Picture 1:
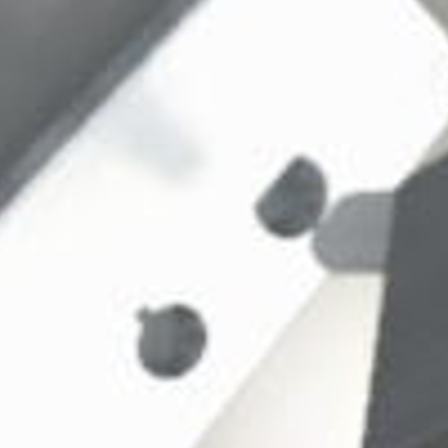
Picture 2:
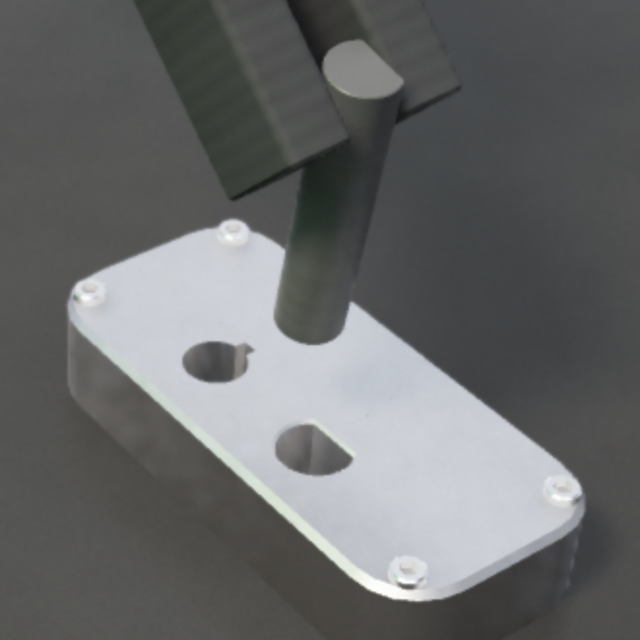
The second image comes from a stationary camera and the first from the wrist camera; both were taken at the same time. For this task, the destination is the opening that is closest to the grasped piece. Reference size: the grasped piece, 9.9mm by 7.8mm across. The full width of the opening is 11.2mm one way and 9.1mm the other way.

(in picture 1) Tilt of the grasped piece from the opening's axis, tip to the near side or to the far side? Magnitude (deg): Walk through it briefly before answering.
Tip at [338, 232]
10 mm back along its center line: [388, 229]
If it were straight, that would be at [373, 240]
The difference has a component of 13.0 px to the far side
At about 7.74 px/mm, that's 13.0 / 7.74 = 1.7 mm
Its tail end leans asin(1.7 / 10) = 10° that way, so its tip points to the near side
Answer: 10° to the near side
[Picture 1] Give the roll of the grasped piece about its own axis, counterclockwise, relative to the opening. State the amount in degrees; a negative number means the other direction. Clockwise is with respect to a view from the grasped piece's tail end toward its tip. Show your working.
Across its tip, its midline runs from [315, 265] to [359, 199]
Matched to the opening, that would run from [316, 266] to [359, 199]
So it's rolled about 1° clockwise
Answer: -1
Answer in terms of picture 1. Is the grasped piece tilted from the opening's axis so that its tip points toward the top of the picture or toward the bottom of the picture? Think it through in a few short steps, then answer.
Tip at [338, 232]
10 mm back along its center line: [388, 229]
If it were straight, that would be at [373, 240]
The difference has a component of 13.5 px toward the top of the picture
At about 9.04 px/mm, that's 13.5 / 9.04 = 1.5 mm
Its tail end leans asin(1.5 / 10) = 9° that way, so its tip points toward the bottom of the picture
Answer: down
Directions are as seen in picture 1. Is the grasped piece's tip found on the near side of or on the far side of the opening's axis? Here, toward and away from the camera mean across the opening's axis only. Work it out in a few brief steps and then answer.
Picture 1: tip at [338, 232], opening at [292, 196]
Picture 2: tip at [309, 317], opening at [314, 447]
Let g be the gap along the axis, d the offset away from picture 1's camera, and s the offset downward in picture 1
s ≈ 3.1 mm
In picture 1 it looks 6.3 mm out along the axis: 0.39 g + 0.92 d - 0.02 s = 6.3
In picture 2 it looks 17.5 mm out along the axis: 0.75 g - 0.62 d + 0.21 s = 17.5
Solving: g = 20.9 mm, d = -1.9 mm
Answer: near side
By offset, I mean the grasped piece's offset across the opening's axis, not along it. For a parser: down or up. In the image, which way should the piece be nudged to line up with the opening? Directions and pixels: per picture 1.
up
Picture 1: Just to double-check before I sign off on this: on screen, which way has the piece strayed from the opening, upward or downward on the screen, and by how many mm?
Downward, 3.1 mm
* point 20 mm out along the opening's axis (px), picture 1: [354, 208]
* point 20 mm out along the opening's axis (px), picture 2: [325, 336]
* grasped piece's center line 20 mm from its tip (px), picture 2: [331, 217]
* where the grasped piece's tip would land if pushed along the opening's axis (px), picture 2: [299, 433]
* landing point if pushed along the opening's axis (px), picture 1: [274, 217]
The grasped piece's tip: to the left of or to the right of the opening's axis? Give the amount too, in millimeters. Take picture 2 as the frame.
2.4 mm left
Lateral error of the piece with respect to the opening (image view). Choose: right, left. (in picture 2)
Left
